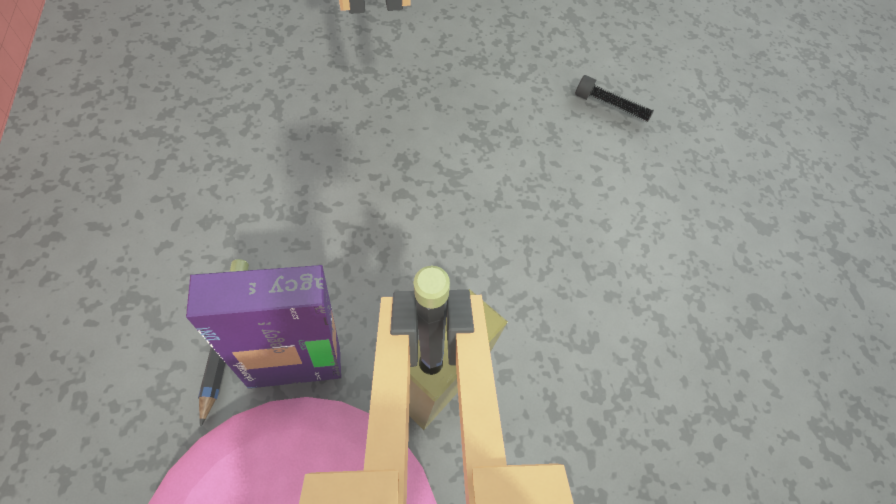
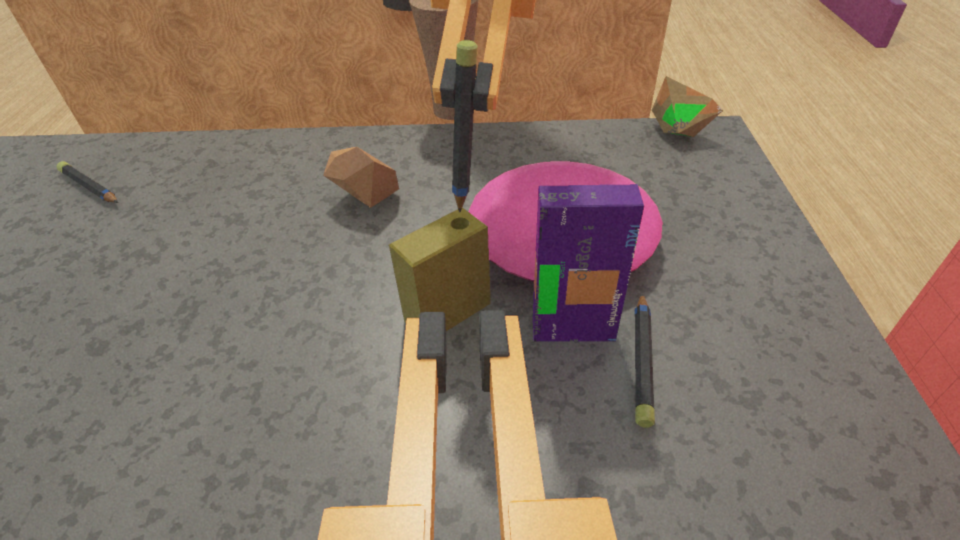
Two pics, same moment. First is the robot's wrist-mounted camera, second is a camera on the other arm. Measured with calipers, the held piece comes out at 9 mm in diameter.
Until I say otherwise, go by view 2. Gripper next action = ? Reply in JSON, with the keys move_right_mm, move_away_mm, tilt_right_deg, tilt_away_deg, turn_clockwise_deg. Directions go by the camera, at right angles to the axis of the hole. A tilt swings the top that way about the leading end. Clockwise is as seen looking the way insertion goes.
{"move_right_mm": -0.4, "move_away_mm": -2.6, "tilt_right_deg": -6, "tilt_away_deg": -2, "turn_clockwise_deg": 0}
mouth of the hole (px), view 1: [431, 362]
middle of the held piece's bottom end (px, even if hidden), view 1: [432, 365]
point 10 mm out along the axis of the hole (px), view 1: [433, 355]
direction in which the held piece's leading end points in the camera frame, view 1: [-0.02, 0.44, 0.90]
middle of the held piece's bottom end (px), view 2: [459, 212]
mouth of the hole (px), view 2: [459, 223]
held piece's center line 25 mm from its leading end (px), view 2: [461, 171]
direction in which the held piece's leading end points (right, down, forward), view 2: [-0.06, 0.74, 0.67]
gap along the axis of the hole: 5.5 mm
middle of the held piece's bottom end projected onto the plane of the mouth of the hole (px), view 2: [460, 220]
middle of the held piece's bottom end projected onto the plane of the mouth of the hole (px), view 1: [431, 369]
